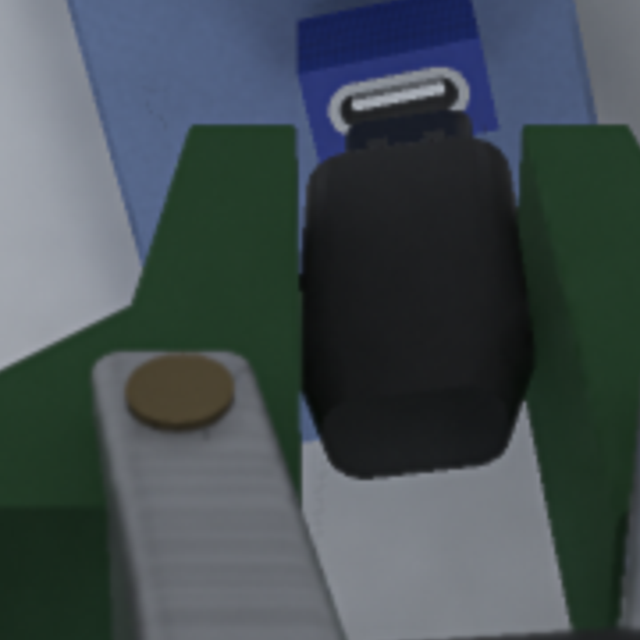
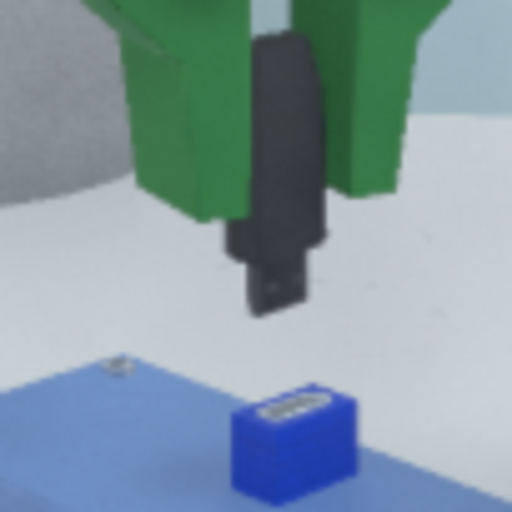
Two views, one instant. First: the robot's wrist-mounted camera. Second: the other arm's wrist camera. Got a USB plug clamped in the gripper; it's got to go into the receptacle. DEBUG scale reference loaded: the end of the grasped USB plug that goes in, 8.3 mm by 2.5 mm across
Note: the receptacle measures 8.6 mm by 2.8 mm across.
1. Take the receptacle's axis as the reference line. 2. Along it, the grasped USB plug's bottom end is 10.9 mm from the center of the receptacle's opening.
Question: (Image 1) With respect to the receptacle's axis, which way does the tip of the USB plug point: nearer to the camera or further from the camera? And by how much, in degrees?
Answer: nearer, 1.4°
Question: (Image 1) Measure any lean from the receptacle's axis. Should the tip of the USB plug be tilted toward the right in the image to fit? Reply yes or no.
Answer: no
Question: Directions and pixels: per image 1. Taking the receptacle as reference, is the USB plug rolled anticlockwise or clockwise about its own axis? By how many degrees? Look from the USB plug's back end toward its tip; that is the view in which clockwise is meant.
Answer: clockwise, 2.2°
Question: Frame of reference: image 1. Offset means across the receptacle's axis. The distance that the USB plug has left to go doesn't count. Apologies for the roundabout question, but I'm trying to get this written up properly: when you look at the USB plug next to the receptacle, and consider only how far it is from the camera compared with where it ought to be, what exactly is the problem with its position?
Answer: It's too close to the camera
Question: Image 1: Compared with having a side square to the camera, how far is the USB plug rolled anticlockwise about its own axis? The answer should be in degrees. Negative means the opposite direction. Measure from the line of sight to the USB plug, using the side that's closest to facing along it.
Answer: 8.0
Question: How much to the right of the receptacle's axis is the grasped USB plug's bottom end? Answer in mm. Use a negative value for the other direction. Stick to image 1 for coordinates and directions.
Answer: 0.4
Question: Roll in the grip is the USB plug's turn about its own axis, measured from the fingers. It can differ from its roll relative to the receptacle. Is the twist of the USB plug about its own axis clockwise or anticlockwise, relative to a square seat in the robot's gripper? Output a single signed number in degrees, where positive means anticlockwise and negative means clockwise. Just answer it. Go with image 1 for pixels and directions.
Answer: 10.6
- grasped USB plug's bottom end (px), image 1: [408, 130]
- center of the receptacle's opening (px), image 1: [398, 102]
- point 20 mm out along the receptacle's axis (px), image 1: [415, 250]
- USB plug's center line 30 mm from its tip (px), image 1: [415, 429]
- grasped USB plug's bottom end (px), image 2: [278, 307]
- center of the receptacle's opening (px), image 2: [294, 405]
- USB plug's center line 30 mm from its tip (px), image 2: [269, 43]
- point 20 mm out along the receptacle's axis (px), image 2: [293, 236]
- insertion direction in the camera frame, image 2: [-0.03, 0.90, 0.43]
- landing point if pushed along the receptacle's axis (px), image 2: [279, 396]
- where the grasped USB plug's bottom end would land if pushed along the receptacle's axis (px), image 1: [399, 59]
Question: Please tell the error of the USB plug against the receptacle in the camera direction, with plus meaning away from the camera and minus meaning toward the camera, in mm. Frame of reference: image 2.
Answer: +2.8 mm
